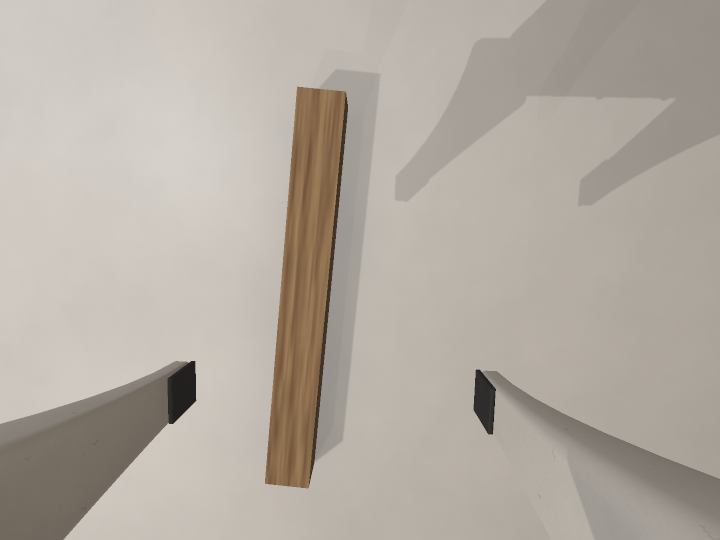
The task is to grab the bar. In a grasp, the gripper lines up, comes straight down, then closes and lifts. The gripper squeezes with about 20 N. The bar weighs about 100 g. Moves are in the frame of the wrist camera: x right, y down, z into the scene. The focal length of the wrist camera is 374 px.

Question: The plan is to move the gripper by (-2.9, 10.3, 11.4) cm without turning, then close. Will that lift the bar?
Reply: No
